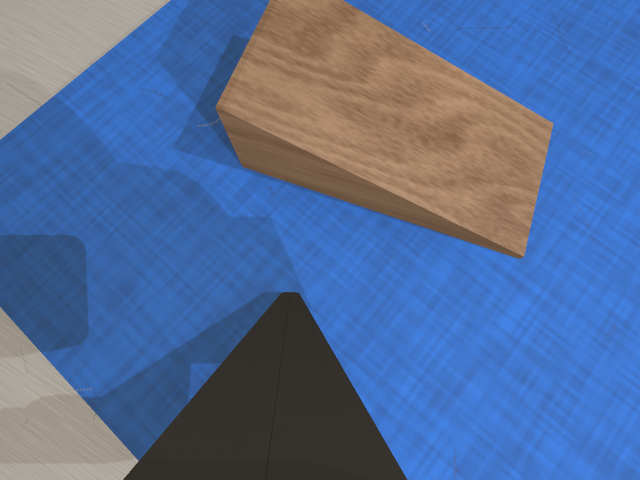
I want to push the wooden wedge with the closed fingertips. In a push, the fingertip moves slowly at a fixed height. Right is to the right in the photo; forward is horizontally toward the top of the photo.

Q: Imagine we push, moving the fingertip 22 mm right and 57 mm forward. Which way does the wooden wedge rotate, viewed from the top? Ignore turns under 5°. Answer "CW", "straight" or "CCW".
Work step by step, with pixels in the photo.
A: The push goes from (291, 298) to (360, 127).
In the photo, it goes mostly up.
The center of mass is at (363, 116). Projected to the push's height, it's at (362, 125).
The push's line passes through the center of mass.
Pushing up, through the center of mass, slides it with almost no turn.
Answer: straight

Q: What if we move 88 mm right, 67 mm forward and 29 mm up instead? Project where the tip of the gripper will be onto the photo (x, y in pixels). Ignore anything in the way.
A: (617, 28)

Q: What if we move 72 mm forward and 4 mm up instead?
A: (294, 82)

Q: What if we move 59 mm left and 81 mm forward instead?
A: (130, 70)

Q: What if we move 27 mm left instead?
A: (198, 298)

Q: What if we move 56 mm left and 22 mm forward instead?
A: (113, 227)
